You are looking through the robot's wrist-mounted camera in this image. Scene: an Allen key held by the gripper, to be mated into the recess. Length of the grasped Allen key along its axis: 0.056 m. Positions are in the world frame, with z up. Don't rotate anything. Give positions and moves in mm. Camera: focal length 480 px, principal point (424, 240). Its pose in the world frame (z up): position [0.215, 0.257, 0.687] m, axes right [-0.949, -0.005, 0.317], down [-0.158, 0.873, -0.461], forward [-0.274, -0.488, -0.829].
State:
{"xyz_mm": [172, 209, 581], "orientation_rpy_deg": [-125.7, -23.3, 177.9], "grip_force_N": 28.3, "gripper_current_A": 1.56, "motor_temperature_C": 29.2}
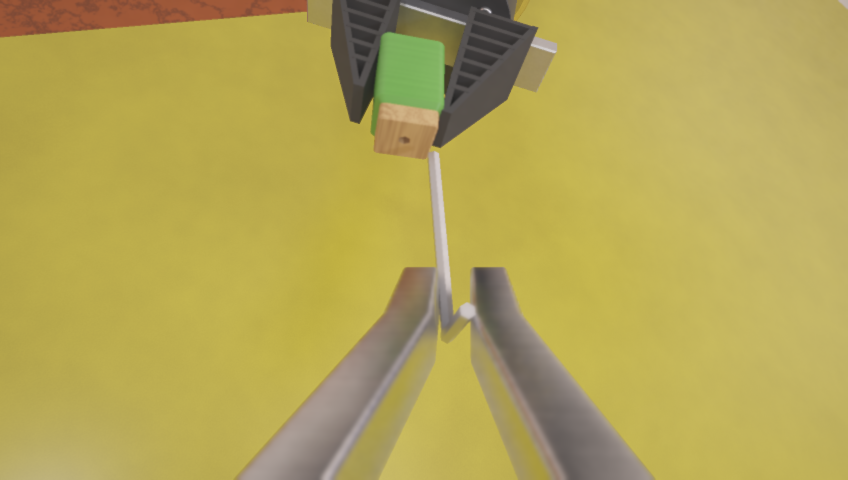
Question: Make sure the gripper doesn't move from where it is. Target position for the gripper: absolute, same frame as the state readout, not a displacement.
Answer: [172, 209, 581]

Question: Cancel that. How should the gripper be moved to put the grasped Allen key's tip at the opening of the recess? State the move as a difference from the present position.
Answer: [8, -5, -2]
